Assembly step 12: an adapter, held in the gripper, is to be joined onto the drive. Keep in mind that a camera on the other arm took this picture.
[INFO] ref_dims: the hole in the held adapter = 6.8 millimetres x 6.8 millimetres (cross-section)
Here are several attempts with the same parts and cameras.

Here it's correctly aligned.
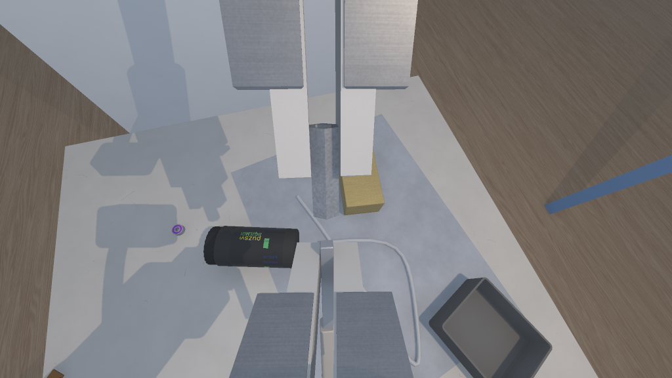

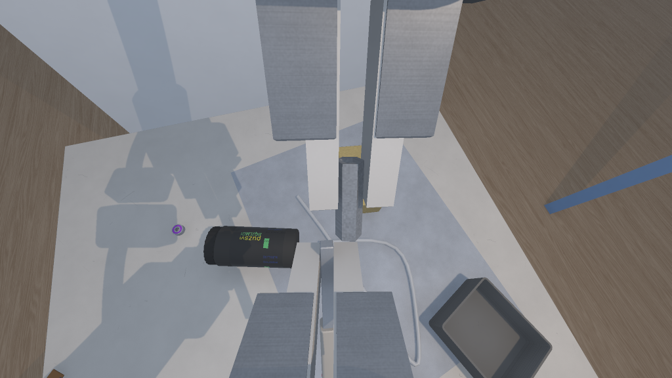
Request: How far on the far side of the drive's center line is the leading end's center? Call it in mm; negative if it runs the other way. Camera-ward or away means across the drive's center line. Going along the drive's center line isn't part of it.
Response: 5.1
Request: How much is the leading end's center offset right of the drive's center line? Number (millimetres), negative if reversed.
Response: 10.5

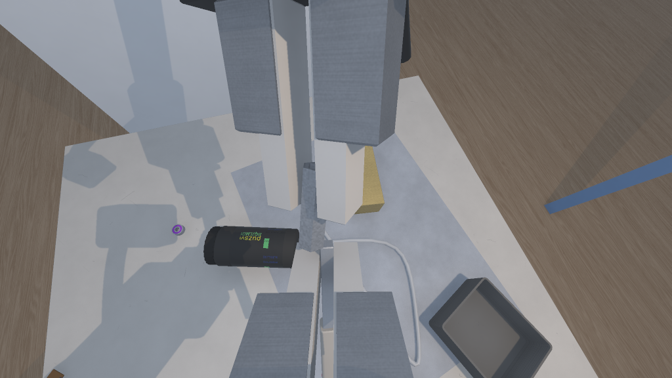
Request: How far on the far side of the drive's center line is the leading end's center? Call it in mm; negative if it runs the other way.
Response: -1.0
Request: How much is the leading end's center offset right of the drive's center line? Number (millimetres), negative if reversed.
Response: -7.2

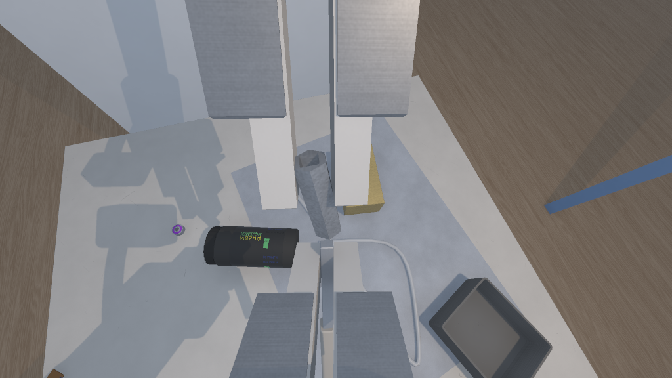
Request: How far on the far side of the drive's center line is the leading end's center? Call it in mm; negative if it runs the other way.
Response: -3.0
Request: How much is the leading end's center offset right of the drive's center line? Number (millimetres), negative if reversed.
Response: 1.0

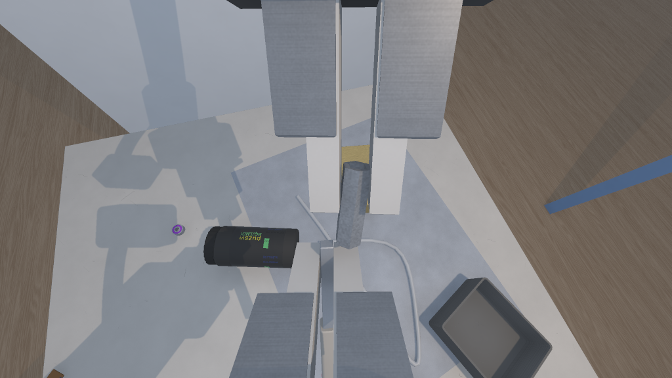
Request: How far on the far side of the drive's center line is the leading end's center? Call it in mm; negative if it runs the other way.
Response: 0.8
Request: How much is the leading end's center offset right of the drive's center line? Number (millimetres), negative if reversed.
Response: 10.0

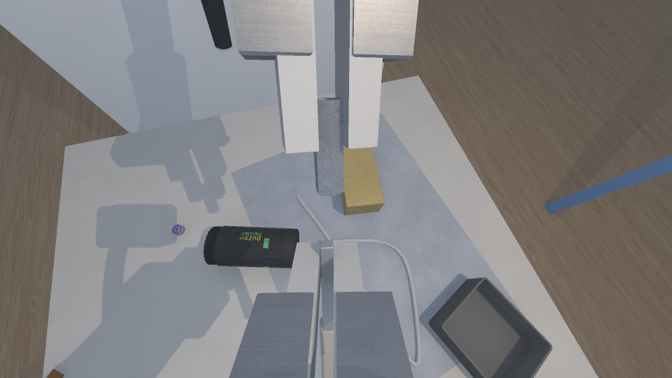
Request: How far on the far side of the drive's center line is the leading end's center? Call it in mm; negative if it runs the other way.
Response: 2.1
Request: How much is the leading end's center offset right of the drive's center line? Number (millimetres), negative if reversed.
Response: 2.0

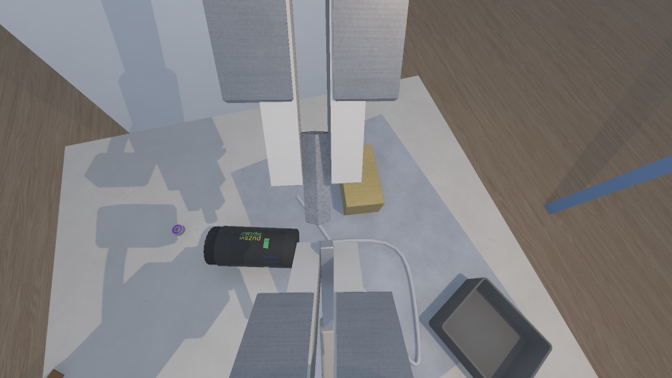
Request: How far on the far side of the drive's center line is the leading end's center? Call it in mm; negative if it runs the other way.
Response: 0.0
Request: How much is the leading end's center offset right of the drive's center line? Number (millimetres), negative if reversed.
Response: -3.6

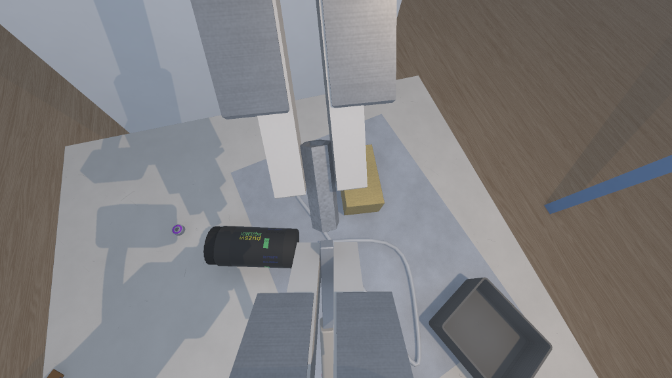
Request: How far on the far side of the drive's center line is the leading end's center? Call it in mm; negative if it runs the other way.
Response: 0.1
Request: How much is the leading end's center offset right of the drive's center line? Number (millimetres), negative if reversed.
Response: 0.0
